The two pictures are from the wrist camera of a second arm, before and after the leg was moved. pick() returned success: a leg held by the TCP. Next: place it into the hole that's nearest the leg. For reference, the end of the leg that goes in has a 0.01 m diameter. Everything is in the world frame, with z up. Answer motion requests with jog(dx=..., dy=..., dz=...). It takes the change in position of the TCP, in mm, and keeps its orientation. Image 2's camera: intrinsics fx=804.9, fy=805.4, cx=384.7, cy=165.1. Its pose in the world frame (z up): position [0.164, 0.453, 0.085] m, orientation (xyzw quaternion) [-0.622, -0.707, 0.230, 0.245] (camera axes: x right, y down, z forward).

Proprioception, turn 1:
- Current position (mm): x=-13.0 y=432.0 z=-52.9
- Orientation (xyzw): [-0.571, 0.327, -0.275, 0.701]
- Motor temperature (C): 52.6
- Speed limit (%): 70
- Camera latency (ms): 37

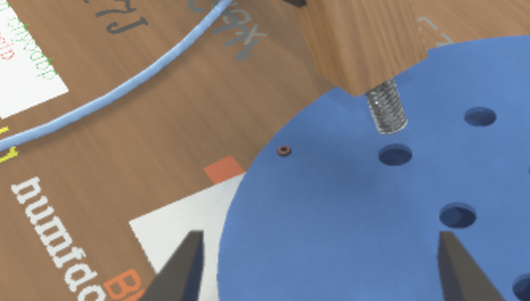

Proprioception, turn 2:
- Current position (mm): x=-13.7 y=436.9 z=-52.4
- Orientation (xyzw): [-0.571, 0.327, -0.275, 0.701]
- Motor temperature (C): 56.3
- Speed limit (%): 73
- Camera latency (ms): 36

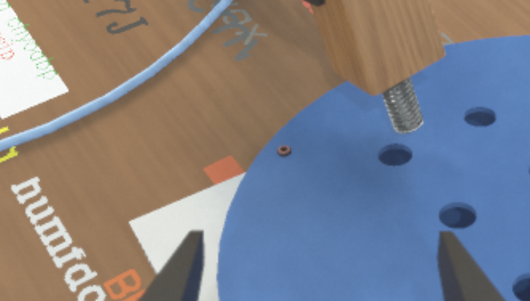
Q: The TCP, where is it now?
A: x=-13.7 y=436.9 z=-52.4
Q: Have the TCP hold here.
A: jog(dx=0.0, dy=0.0, dz=0.0)
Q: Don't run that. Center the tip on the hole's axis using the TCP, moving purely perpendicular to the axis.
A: jog(dx=3.4, dy=-4.3, dz=0.0)
